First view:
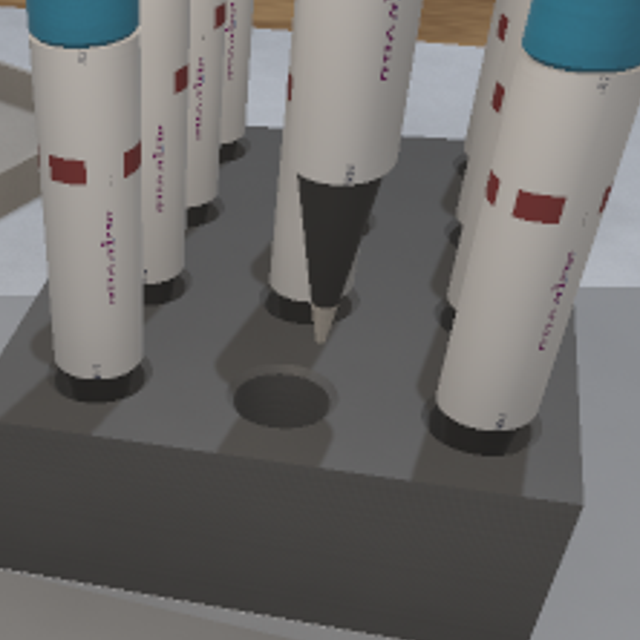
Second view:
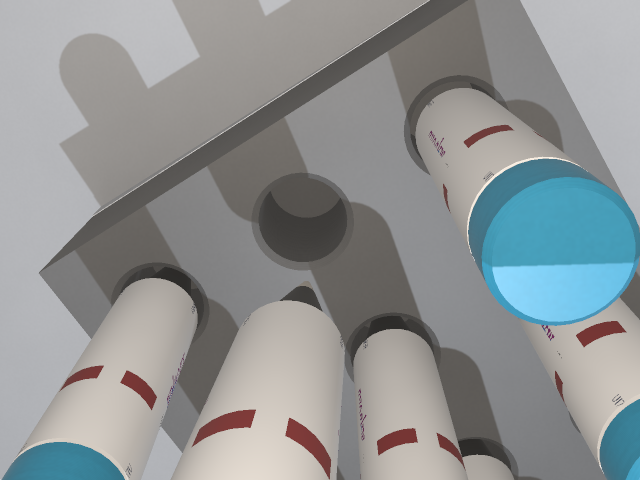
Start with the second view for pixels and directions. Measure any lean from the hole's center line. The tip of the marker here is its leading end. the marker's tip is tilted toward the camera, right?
no
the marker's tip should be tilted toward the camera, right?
yes
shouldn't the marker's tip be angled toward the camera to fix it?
yes
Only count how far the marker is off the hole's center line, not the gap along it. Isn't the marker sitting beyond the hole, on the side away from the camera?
Yes
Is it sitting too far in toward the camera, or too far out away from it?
Too far out away from it
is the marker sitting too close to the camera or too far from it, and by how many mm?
too far from the camera, 11.8 mm
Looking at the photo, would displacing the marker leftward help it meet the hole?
Yes
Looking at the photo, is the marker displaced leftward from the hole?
No
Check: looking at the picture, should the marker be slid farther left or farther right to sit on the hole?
Farther left
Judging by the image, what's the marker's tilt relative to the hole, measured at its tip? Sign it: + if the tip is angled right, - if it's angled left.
3°
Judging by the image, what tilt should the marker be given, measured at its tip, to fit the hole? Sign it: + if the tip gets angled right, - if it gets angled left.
-3°
